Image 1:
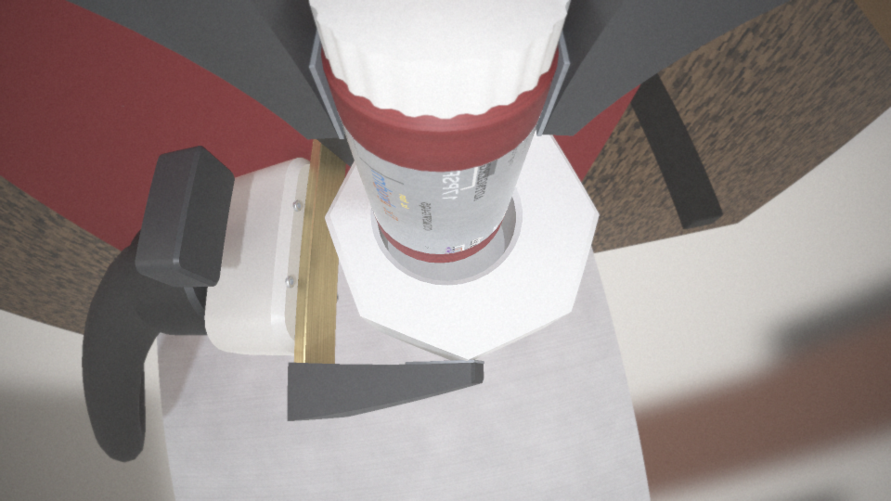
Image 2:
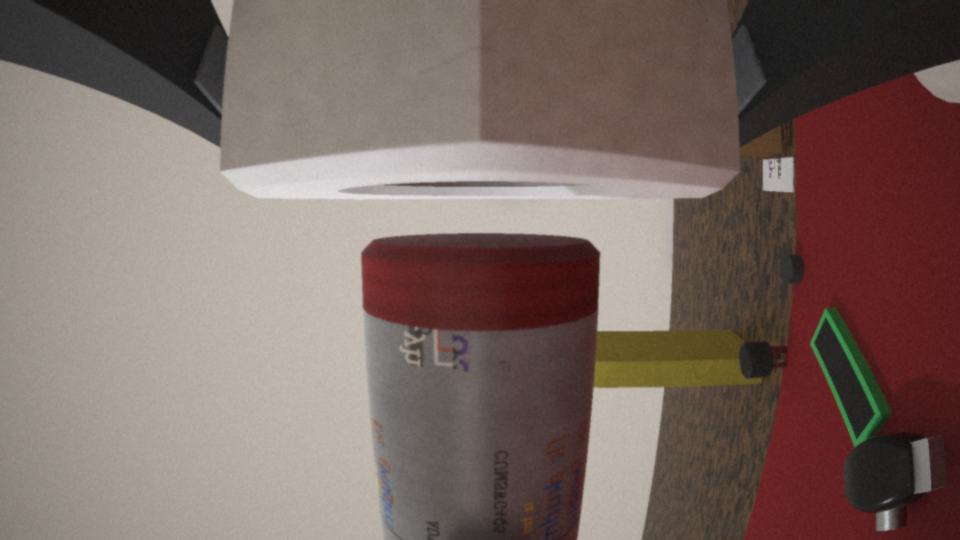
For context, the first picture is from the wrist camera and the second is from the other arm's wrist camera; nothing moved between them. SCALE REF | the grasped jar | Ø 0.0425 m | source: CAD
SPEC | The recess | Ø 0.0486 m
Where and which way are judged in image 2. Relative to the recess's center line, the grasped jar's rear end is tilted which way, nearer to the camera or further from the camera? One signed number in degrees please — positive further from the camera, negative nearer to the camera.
0.5
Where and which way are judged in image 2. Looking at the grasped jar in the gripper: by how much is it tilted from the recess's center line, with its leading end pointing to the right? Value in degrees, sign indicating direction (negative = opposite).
0.0
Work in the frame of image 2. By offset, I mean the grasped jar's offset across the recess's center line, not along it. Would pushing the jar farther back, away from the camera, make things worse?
No
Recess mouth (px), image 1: [446, 210]
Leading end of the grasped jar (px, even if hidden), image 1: [439, 201]
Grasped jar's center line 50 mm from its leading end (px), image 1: [439, 109]
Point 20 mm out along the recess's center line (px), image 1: [447, 184]
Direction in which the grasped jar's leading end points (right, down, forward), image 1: [-0.01, 0.31, 0.95]
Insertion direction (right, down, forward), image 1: [0.00, 0.30, 0.95]
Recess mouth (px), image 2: [483, 190]
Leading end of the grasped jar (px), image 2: [480, 238]
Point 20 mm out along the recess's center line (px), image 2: [483, 298]
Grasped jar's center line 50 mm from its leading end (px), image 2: [480, 482]
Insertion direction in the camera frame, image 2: [0.00, -0.99, -0.12]
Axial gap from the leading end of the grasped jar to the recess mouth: 8.7 mm
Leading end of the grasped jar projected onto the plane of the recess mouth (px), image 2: [480, 190]
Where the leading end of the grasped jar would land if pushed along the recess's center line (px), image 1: [439, 212]
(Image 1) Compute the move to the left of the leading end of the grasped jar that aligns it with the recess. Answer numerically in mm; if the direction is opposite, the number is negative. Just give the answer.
-2.3
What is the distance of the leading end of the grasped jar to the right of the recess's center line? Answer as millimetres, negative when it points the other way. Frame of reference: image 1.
-2.3
